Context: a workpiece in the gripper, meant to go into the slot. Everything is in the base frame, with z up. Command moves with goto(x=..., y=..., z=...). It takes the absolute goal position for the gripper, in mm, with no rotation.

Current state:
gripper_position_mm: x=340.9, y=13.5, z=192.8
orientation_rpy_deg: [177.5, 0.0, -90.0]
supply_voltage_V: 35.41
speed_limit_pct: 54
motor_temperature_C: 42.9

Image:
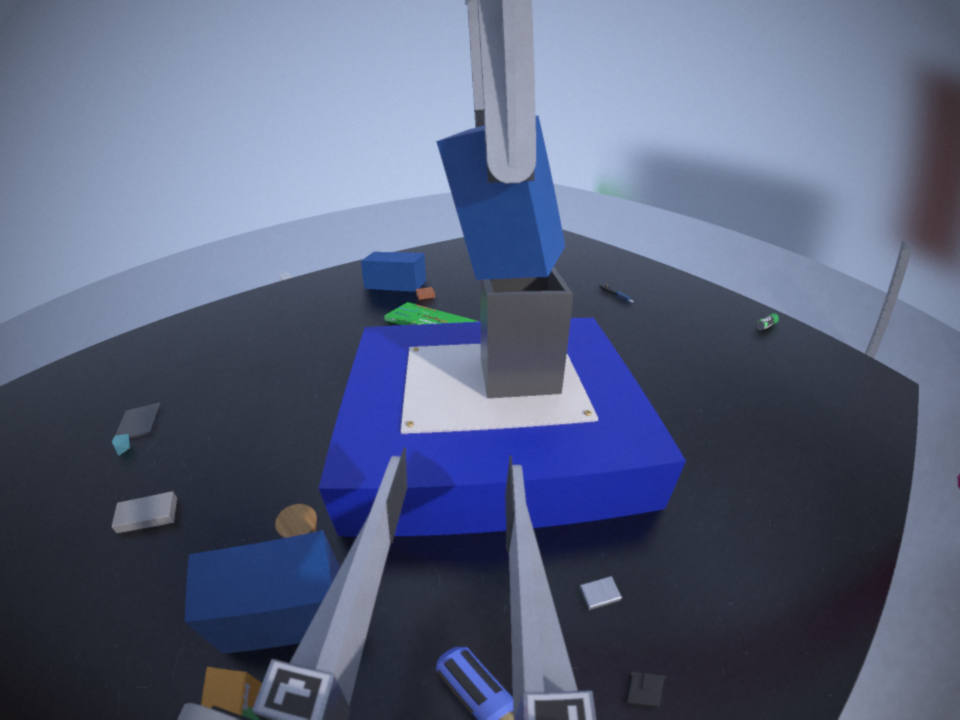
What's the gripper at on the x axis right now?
340.9
